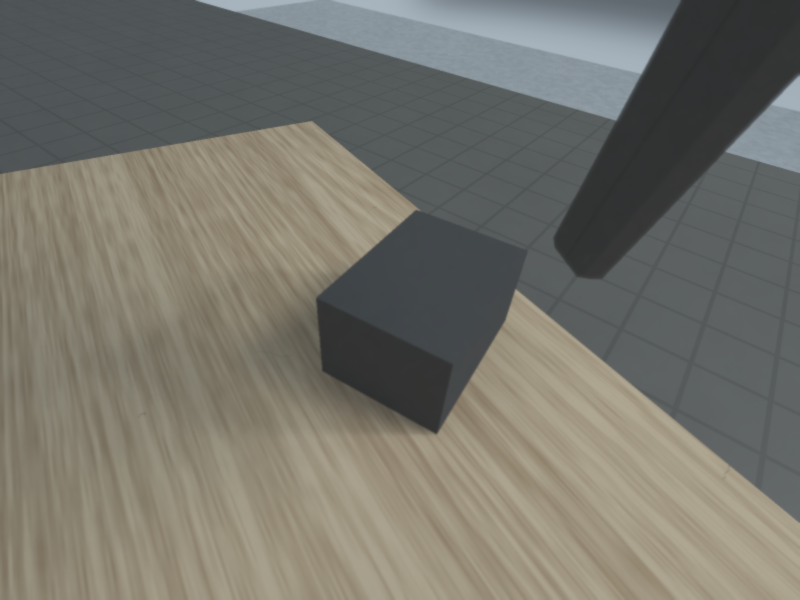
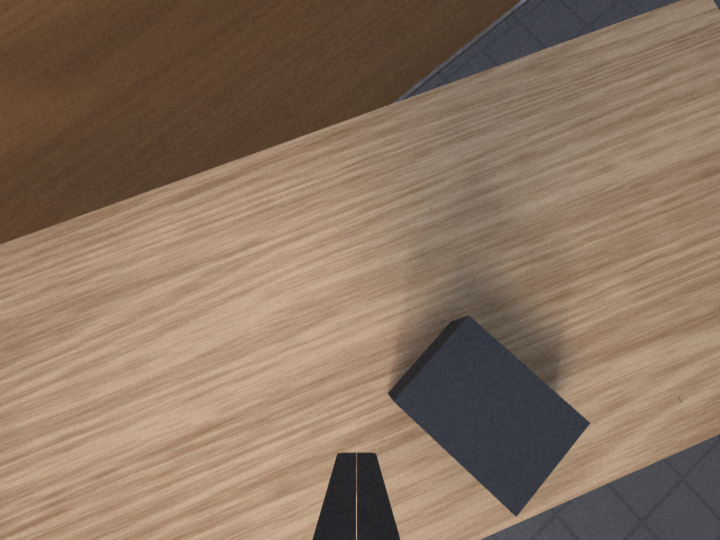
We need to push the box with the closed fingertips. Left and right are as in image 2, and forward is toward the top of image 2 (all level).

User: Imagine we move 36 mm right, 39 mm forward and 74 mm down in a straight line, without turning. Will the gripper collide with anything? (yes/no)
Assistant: yes
